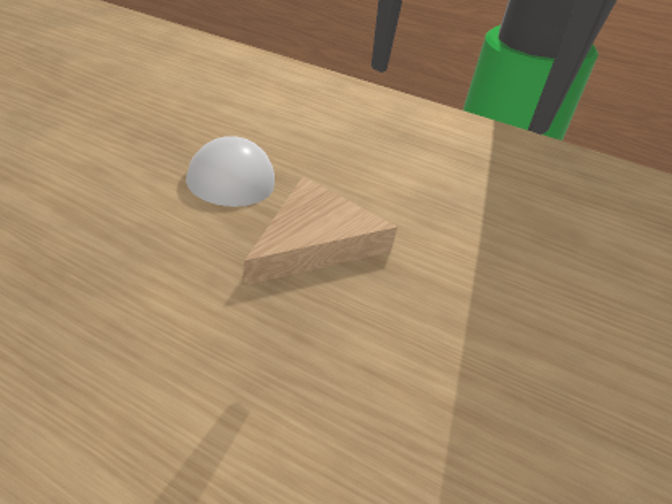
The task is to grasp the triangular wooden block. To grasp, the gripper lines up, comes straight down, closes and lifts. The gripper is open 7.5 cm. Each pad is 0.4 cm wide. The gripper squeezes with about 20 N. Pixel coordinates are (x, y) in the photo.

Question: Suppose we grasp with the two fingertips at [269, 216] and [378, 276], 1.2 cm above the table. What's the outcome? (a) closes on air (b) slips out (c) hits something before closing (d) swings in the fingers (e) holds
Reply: e
